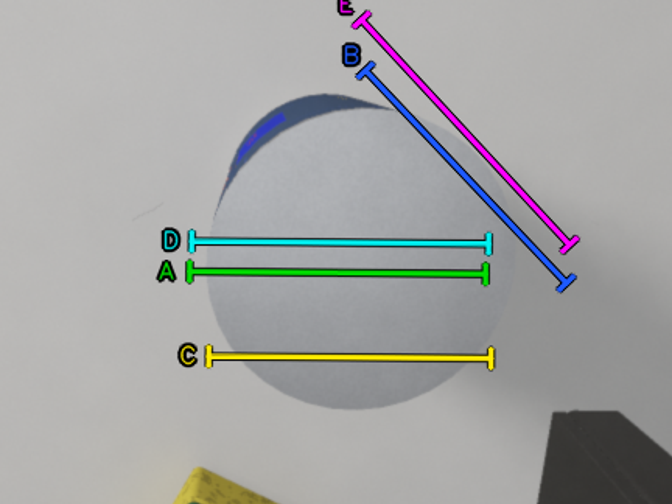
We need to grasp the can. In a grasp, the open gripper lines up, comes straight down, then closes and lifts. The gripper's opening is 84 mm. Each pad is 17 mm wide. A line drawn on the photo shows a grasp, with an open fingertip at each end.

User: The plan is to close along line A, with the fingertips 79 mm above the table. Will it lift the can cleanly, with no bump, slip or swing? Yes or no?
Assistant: Yes
